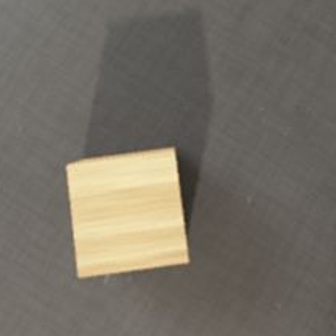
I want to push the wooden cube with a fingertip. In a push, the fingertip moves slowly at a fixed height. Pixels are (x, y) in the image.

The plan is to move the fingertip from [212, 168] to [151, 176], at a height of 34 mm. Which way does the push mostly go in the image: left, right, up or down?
left

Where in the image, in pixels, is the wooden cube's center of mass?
[130, 206]

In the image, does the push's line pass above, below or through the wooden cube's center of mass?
Above it

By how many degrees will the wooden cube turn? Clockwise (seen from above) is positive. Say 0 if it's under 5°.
-15
